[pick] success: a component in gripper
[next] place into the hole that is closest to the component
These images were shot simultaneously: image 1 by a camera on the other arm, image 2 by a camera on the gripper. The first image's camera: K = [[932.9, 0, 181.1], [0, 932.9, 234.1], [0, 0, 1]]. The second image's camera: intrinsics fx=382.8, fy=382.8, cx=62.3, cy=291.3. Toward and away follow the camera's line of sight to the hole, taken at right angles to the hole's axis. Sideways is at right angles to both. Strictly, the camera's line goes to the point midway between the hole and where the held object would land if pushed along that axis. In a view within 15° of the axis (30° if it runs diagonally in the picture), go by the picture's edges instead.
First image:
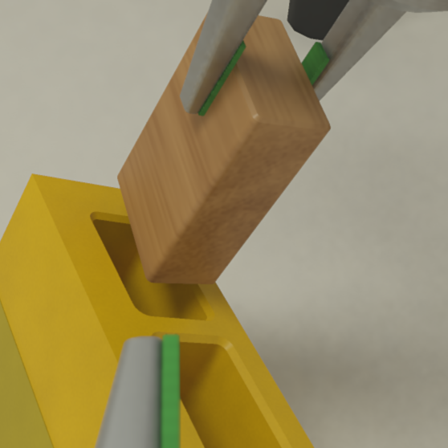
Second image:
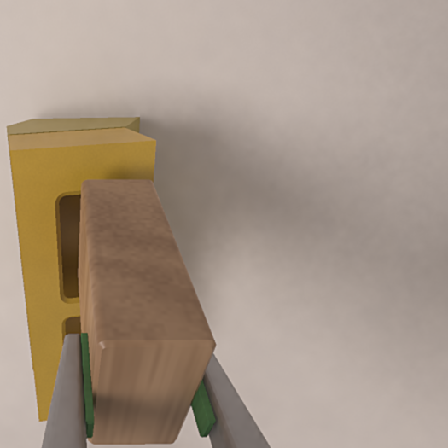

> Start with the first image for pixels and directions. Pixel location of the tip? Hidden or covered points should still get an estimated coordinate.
(164, 229)
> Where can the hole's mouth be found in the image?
(151, 264)
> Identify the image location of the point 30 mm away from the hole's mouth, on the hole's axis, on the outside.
(195, 187)
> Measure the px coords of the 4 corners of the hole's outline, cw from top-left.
(92, 214), (159, 223), (212, 317), (141, 311)
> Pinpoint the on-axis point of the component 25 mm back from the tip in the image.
(197, 178)
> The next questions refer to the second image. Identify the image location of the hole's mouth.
(93, 249)
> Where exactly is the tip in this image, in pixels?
(111, 232)
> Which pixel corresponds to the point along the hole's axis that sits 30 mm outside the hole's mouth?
(112, 285)
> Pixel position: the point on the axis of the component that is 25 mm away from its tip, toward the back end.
(119, 276)
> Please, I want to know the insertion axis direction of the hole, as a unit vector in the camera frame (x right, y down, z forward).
[-0.14, -0.48, 0.87]
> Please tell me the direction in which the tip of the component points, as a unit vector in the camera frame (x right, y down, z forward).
[-0.01, -0.67, 0.74]
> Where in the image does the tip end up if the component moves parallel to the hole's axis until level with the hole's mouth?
(107, 226)
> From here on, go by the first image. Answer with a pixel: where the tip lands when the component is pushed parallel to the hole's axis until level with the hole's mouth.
(154, 246)
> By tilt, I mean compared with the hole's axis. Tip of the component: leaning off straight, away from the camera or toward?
Away
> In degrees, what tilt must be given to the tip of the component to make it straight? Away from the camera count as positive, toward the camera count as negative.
-15°
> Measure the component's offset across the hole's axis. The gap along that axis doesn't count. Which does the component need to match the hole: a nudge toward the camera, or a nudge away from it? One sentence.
It needs a nudge toward the camera.
